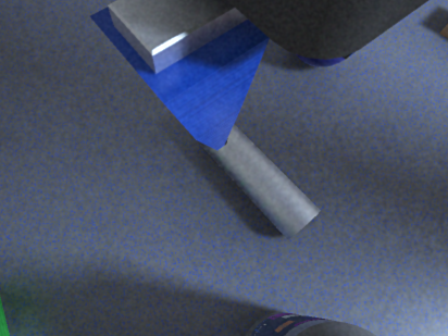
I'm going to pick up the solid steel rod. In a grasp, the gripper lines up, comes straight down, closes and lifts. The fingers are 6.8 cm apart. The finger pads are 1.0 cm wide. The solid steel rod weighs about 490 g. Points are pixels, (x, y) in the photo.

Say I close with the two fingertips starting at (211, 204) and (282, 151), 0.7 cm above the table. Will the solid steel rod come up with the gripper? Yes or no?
Yes
